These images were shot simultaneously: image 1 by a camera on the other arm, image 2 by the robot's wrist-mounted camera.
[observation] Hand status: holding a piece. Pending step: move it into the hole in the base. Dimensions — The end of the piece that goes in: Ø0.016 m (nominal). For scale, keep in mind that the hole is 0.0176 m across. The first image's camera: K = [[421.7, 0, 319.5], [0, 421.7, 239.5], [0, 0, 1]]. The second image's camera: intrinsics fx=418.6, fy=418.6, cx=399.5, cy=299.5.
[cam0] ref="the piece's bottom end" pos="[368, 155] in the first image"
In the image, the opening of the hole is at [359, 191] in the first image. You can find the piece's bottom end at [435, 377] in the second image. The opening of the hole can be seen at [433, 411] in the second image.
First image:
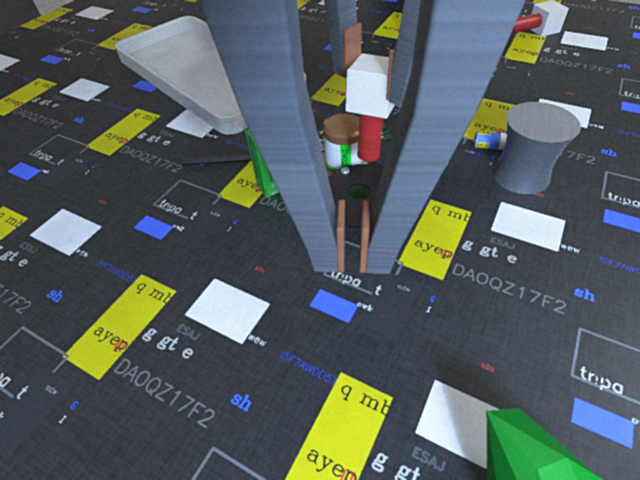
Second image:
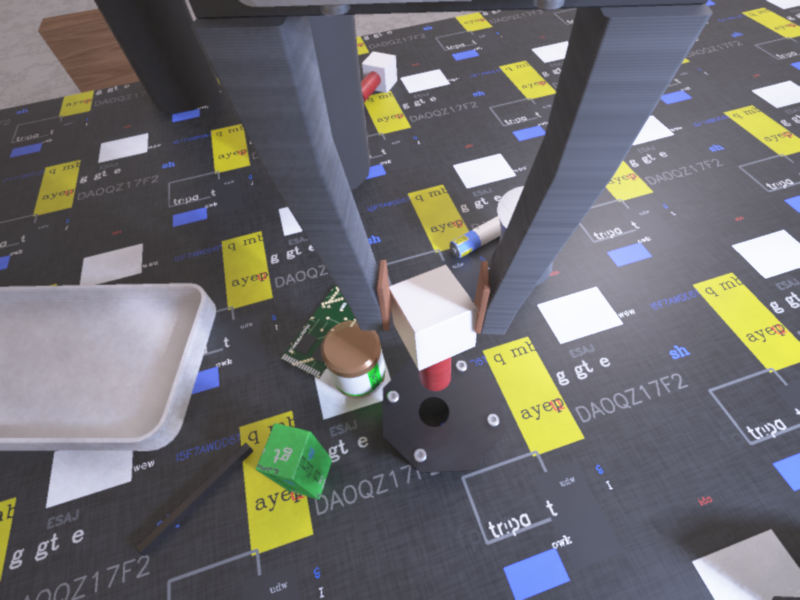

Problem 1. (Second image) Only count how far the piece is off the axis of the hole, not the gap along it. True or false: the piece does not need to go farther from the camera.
True

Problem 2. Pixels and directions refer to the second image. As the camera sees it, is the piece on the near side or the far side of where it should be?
the far side

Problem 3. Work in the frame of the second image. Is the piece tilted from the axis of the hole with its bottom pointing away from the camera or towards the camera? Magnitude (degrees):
5° towards

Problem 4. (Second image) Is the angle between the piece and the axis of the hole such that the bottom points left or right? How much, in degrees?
3° right

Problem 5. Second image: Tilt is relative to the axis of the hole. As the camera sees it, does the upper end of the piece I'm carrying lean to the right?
No
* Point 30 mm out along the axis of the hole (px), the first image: [359, 160]
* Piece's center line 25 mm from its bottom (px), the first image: [370, 123]
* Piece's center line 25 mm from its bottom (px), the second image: [434, 351]
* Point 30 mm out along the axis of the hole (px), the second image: [434, 392]
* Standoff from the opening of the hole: 30 mm
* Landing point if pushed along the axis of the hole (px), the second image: [434, 397]
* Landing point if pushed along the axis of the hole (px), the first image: [366, 185]

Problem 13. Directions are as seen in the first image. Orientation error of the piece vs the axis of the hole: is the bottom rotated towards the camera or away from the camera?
Towards
